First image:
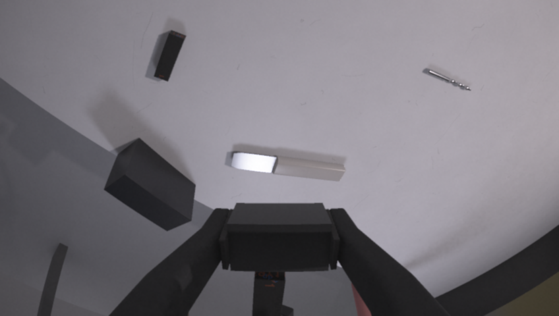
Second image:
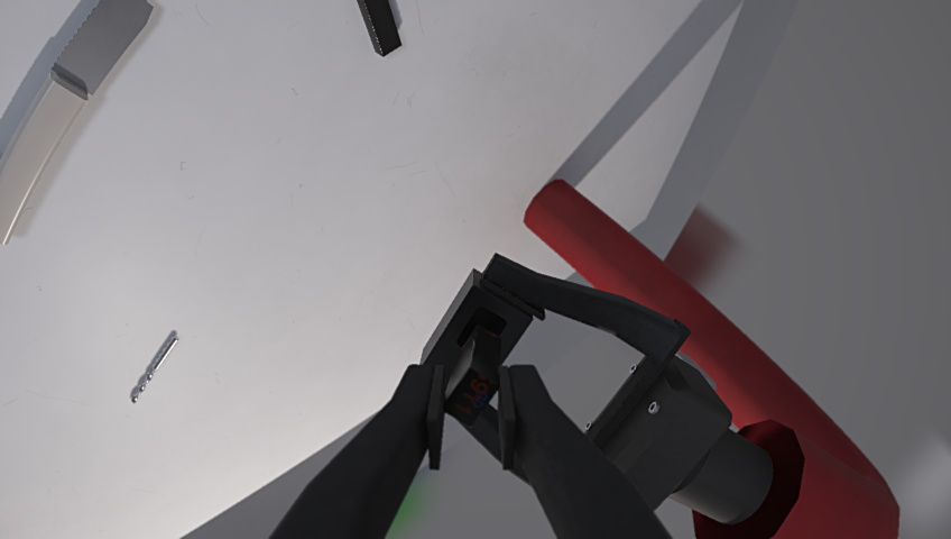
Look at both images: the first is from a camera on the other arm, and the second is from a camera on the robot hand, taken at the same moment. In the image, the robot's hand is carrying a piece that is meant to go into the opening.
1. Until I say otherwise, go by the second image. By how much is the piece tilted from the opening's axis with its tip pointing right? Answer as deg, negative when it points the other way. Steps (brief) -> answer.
Tip at [478, 347]
30 mm back along its center line: [473, 378]
If it were straight, that would be at [478, 391]
The difference has a component of 5.1 px left
At about 3.52 px/mm, that's 5.1 / 3.52 = 1.4 mm
Its back end leans asin(1.4 / 30) = 3° that way, so its tip points right
Answer: +3
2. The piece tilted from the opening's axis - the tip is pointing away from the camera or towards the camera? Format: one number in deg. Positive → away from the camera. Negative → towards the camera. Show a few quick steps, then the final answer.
If it were straight, the piece would be seen about 25° from end-on
It's seen about 17° from end-on
Its back end leans 25 - 17 = 8° towards the camera, so its tip points away from the camera
Answer: +8
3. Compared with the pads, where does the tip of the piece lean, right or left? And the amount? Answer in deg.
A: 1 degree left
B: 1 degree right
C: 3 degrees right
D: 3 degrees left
C
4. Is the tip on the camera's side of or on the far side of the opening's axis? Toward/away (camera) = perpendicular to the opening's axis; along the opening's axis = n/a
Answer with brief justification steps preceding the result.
The second image: tip at [478, 347], opening at [481, 332]
The first image: tip at [270, 273], opening at [265, 256]
Let g be the gap along the axis, d the offset away from the second image's camera, and s the offset to the right in the second image
s ≈ -1.1 mm
In the second image it looks 5.2 mm out along the axis: 0.39 g + 0.92 d + 0.01 s = 5.2
In the first image it looks 8.2 mm out along the axis: 0.87 g + 0.28 d + 0.4 s = 8.2
Solving: g = 9.4 mm, d = 1.7 mm
Answer: Far side
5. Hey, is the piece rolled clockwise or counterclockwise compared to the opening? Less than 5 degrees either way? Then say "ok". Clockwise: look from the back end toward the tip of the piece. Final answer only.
ok
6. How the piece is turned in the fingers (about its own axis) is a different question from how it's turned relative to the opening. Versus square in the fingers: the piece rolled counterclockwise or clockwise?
Clockwise
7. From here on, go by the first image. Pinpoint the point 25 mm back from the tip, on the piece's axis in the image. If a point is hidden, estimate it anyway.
[266, 309]
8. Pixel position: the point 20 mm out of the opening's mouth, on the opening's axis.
[266, 291]
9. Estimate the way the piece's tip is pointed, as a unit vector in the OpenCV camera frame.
[0.09, -0.96, -0.28]
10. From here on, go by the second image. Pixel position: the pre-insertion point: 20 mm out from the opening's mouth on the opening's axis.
[482, 356]
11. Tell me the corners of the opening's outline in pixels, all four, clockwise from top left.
[479, 304], [509, 321], [483, 359], [454, 343]
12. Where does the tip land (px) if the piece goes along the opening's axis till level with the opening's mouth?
[478, 336]
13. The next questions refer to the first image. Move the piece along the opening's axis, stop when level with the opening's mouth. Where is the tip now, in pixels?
[269, 256]
